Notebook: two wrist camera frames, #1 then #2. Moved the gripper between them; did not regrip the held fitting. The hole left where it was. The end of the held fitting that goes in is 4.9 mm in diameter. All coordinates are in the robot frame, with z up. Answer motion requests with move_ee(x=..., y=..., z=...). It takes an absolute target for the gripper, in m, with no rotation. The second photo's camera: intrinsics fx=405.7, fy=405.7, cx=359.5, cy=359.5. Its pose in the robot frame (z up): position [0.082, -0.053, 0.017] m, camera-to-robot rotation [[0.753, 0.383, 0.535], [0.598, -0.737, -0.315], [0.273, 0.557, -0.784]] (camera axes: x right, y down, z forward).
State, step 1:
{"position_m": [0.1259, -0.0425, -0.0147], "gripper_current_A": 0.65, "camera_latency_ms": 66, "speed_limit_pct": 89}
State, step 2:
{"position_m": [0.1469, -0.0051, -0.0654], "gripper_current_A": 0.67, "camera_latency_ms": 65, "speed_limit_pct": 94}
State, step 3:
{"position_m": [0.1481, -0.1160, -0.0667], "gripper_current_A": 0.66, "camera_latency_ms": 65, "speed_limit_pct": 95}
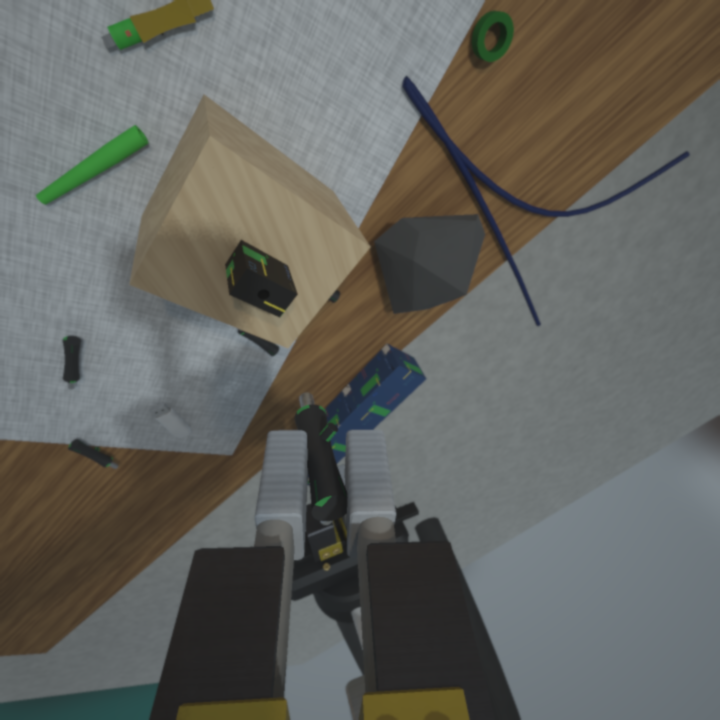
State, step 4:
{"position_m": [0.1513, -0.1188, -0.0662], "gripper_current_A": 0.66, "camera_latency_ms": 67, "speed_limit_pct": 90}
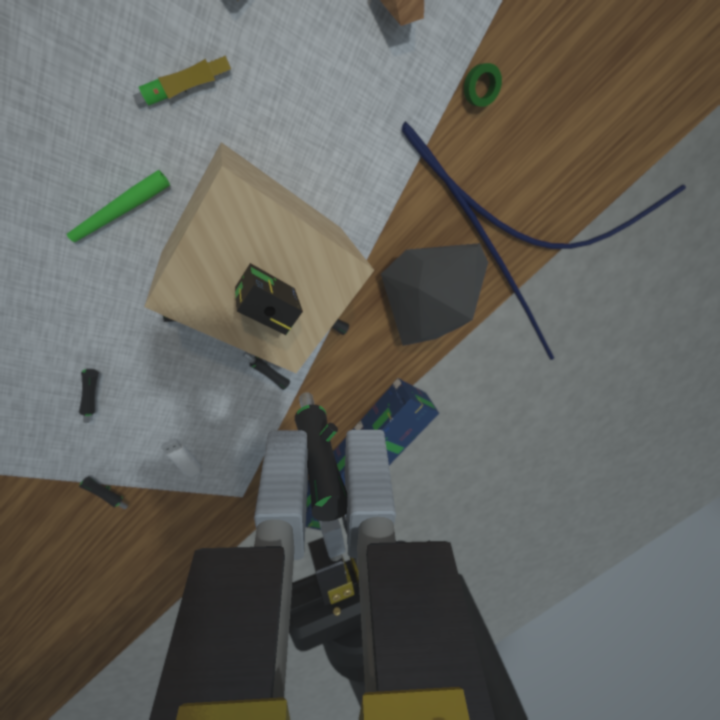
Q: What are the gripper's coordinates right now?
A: [0.1513, -0.1188, -0.0662]

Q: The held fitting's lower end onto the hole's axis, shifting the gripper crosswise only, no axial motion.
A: move_ee(x=0.1463, y=-0.1224, z=-0.0662)

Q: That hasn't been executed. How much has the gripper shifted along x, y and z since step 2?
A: [0.0044, -0.1137, -0.0008]
